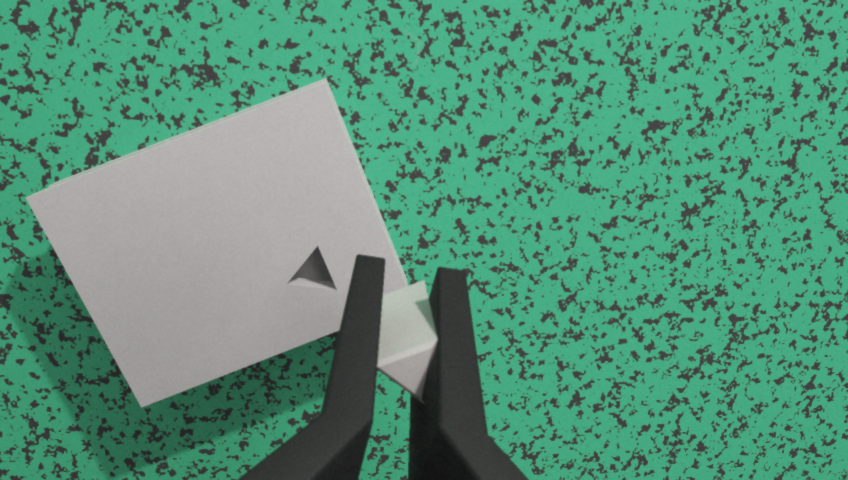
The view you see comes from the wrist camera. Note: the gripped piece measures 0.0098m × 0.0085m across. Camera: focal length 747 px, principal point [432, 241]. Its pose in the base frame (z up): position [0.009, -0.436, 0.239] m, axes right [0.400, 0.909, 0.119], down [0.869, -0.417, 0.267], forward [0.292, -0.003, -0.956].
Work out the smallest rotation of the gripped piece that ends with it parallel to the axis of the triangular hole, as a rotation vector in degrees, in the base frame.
[-2, 0, 0]
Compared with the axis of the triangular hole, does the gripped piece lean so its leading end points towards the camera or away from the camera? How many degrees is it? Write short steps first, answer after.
If it were straight, the gripped piece would be seen about 21° from end-on
It's seen about 21° from end-on
Its rear end leans 21 - 21 = 0°
Final answer: 0°
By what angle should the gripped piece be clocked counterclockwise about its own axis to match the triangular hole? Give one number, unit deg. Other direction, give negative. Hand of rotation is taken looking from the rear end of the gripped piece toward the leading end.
31
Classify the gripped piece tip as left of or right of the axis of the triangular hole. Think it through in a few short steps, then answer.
Leading end at [402, 303], triangular hole at [313, 273]
Gap along the axis ≈ 26.6 mm
Pushed straight in, it lands at [391, 257]
Its miss has a component of 78.4 px right
Scale that way ≈ 5.01 px/mm
Offset = 78.4 / 5.01 = 15.6 mm
Final answer: right
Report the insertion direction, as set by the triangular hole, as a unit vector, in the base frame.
[0.00, 0.00, -1.00]
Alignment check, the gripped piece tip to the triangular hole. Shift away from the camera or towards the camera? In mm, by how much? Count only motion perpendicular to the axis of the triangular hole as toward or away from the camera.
away, 2.2 mm
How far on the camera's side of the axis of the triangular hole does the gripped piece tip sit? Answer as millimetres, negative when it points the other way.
2.2
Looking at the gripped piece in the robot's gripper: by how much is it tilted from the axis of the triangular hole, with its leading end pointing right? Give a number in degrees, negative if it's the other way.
2
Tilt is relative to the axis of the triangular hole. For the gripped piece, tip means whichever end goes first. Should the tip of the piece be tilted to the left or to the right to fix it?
The tip should be tilted to the left.
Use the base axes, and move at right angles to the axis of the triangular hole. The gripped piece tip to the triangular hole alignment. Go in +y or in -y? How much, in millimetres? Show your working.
Move right ≈ -15.7 mm, along [0.38, 0.93, 0.00]
Move away from the camera ≈ 2.2 mm, along [0.93, -0.38, 0.00]
y: -15.7 × 0.93 + 2.2 × -0.38 = -15.4 mm
Final answer: -y, 15.4 mm
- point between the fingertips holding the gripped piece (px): [399, 312]
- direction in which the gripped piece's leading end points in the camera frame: [-0.08, -0.28, 0.96]
